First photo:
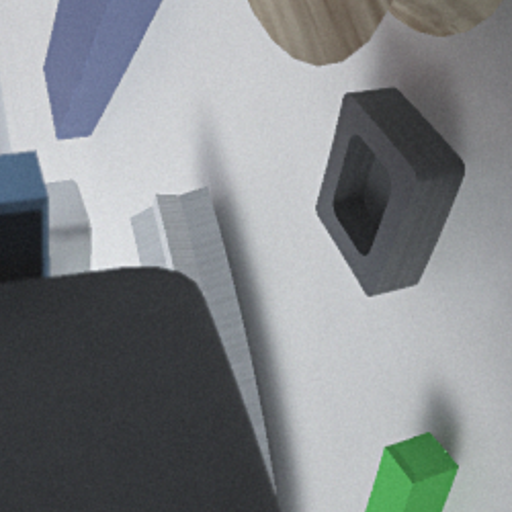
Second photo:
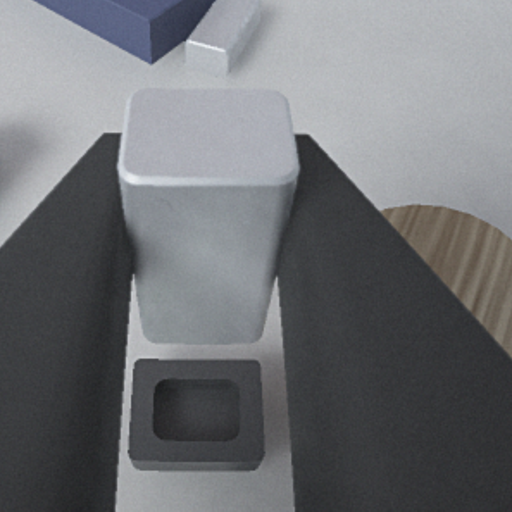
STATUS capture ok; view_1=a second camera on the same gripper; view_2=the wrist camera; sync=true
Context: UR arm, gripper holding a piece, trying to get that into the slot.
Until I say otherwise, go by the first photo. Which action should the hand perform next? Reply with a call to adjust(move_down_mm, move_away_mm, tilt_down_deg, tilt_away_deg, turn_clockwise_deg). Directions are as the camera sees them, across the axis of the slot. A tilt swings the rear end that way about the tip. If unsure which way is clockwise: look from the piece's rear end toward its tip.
adjust(0.3, 0.2, 0, 0, 0)
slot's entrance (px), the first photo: [360, 195]
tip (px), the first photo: [82, 240]
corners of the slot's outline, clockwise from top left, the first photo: [352, 127], [395, 180], [365, 263], [330, 208]
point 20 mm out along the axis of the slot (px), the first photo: [264, 212]
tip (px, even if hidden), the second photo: [202, 305]
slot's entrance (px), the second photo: [196, 409]
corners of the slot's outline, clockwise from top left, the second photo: [154, 378], [239, 378], [241, 440], [151, 440]
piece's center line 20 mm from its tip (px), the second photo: [205, 229]
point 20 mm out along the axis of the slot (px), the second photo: [197, 379]
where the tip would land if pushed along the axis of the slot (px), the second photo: [198, 409]
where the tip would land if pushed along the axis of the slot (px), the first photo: [360, 193]
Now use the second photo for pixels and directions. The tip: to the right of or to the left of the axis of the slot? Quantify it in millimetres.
0.4 mm right
